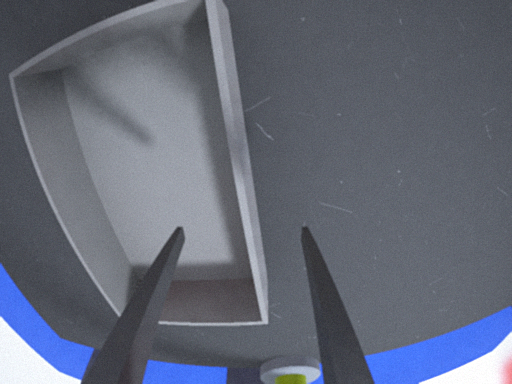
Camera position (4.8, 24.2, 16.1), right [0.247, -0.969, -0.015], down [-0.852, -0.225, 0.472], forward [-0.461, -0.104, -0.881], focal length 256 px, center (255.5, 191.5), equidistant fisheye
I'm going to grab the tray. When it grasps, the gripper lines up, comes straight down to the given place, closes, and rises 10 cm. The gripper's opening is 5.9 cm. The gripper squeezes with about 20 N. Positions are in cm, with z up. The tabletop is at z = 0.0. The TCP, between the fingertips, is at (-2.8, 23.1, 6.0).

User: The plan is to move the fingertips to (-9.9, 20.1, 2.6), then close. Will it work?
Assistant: Yes
